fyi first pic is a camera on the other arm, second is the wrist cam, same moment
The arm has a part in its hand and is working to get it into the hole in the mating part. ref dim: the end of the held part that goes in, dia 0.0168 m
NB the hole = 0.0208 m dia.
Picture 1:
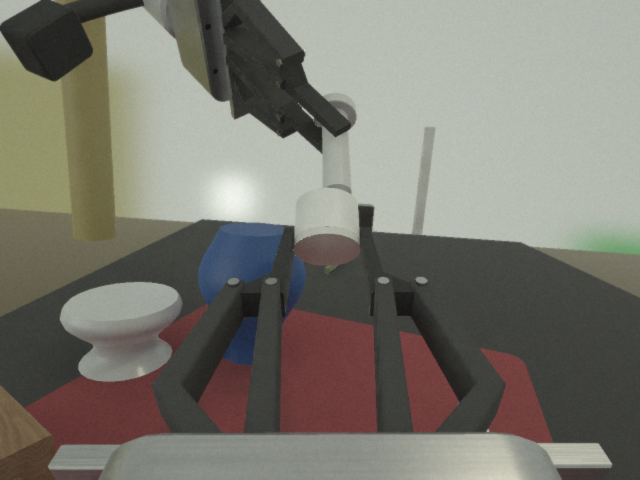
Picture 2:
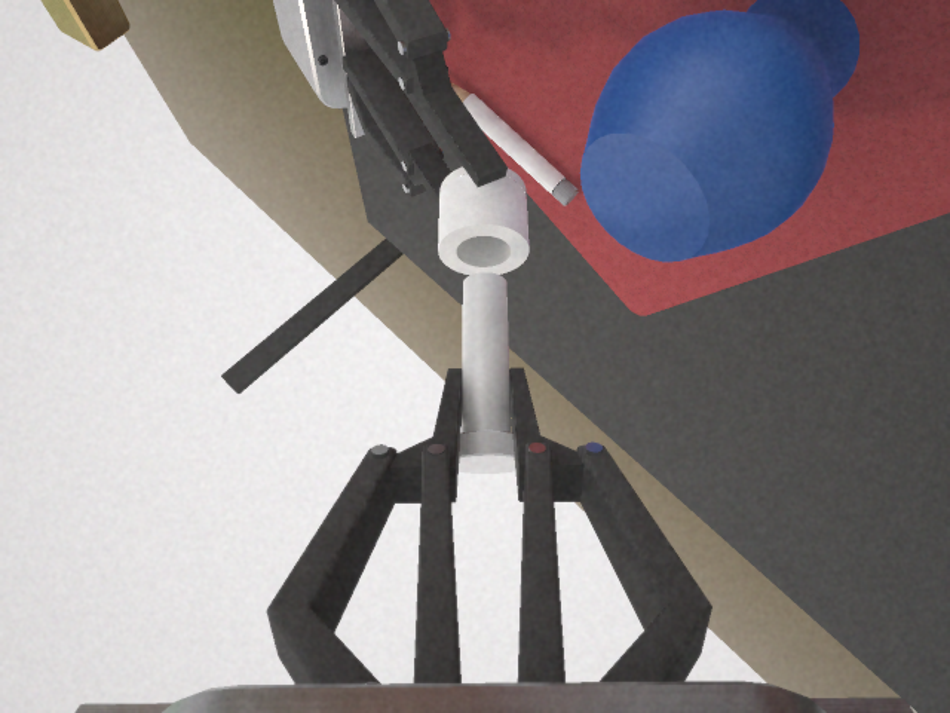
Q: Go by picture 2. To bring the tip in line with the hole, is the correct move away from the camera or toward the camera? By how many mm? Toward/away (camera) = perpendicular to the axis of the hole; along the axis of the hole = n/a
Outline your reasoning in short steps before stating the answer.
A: Picture 2: tip at (484, 284), hole at (483, 252)
Picture 1: tip at (337, 193), hole at (326, 207)
Let g be the gap along the axis, d the offset away from picture 2's camera, and s the offset to the right in picture 2
s ≈ 0.3 mm
In picture 2 it looks 12.0 mm out along the axis: 0.83 g + 0.56 d = 12.0
In picture 1 it looks 5.9 mm across the axis (right is positive): 0.99 d - 0.12 s = 5.9
Solving: g = 10.4 mm, d = 6.0 mm
Final answer: toward, 6.0 mm

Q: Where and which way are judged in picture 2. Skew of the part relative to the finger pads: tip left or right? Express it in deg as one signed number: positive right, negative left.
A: 0

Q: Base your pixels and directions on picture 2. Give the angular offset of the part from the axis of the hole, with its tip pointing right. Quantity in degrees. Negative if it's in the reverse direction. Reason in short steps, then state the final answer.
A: Tip at (484, 284)
50 mm back along its center line: (486, 409)
If it were straight, that would be at (486, 409)
The difference has a component of 0.1 px left
At about 2.9 px/mm, that's 0.1 / 2.9 = 0.0 mm
Its back end leans asin(0.0 / 50) = 0° that way
Final answer: 0
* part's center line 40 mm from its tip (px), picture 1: (335, 142)
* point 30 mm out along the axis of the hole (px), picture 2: (484, 322)
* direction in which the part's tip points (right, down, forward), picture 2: [-0.01, -0.91, 0.41]
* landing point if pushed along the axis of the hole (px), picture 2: (484, 261)
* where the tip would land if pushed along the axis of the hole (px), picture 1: (337, 208)
